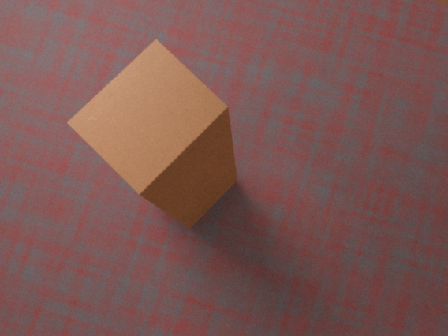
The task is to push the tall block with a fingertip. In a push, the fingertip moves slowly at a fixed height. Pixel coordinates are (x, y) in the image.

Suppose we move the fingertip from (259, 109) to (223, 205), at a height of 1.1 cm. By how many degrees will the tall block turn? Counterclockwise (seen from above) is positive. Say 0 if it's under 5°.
-47
